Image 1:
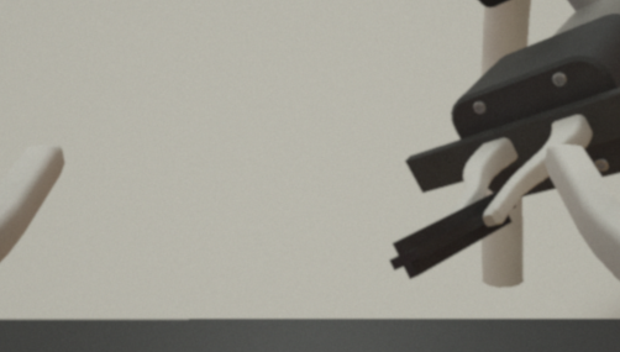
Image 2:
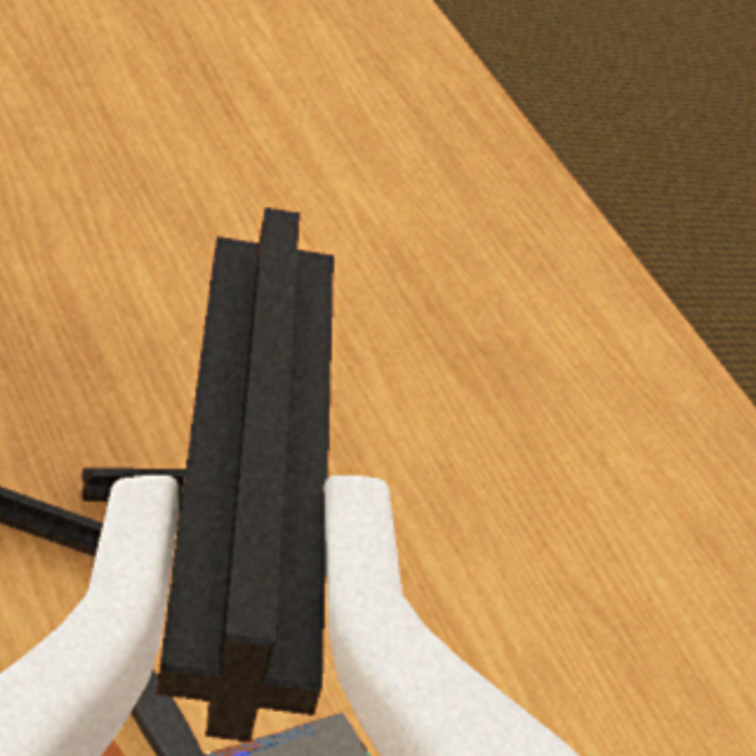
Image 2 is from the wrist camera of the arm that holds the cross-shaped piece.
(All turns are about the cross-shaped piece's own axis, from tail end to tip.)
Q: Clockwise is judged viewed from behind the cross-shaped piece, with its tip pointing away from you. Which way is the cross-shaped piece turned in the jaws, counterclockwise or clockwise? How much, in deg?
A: Clockwise, 10°
